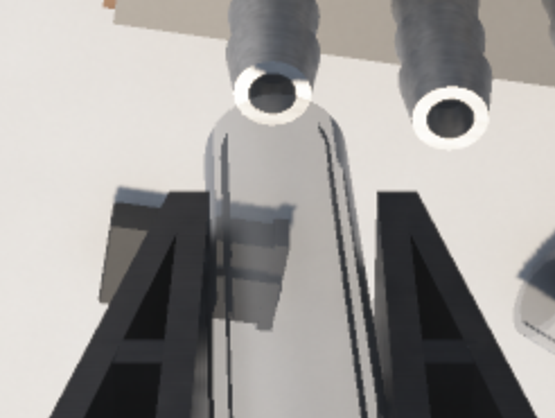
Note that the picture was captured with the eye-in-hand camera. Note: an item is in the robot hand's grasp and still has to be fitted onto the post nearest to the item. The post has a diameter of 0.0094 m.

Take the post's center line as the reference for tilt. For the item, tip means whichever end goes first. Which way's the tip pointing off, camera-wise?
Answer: Away from the camera.
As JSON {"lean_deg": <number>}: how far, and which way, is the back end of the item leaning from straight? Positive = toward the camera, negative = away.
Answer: {"lean_deg": 5}
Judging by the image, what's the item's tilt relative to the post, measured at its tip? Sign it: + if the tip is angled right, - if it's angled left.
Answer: -3°
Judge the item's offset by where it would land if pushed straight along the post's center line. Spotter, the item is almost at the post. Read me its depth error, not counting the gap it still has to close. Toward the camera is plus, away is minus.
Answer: +1.3 mm
